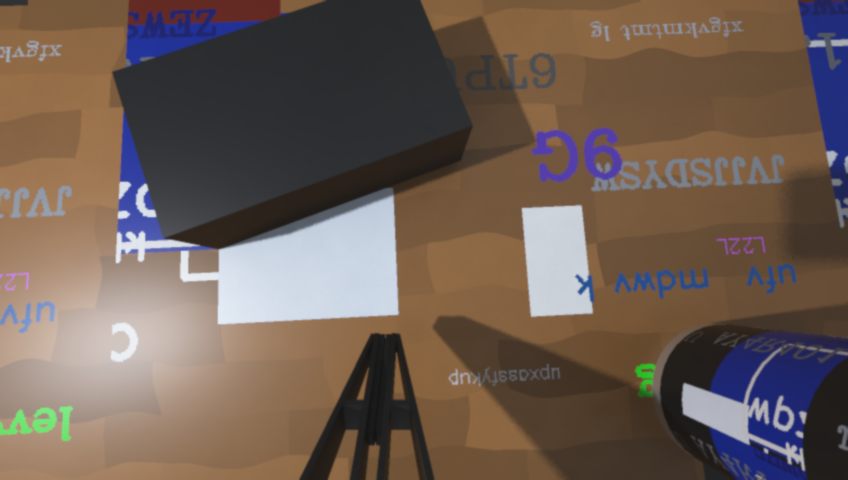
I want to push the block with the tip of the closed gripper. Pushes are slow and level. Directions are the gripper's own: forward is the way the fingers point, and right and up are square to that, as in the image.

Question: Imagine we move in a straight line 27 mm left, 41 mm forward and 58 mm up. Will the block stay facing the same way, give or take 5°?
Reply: Yes

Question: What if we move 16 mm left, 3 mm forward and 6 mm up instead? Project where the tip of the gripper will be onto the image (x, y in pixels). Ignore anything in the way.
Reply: (336, 318)
